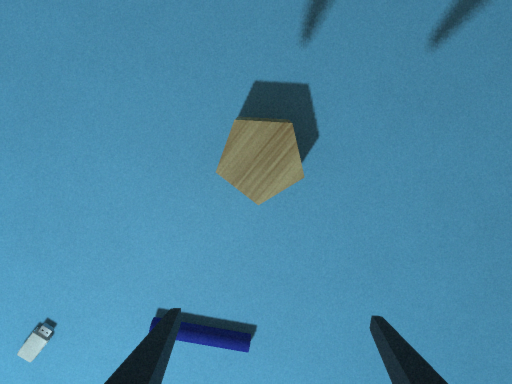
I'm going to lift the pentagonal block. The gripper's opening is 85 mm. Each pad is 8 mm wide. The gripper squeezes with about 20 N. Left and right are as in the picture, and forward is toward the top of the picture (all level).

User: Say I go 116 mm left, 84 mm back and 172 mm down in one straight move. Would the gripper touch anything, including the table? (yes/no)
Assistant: yes
